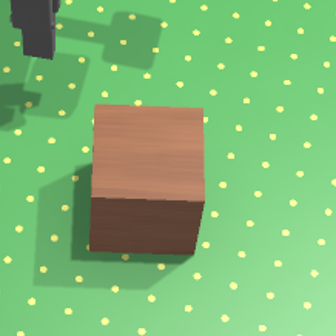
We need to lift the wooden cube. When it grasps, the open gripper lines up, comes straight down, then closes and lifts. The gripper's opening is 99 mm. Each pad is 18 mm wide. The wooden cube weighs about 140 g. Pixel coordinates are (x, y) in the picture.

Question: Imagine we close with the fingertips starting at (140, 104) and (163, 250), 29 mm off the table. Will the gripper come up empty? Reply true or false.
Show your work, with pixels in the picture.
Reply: Way in: clear.
The fingers overlap it by 32 mm from their tips.
Width at the pads: 62 mm
Once gripped, the pads press on it about 5° from head-on.
Weight: about 140 g
Center of mass: (145, 180), 5 mm horizontally from the middle of where it's gripped
The pads can hold that.
Answer: false
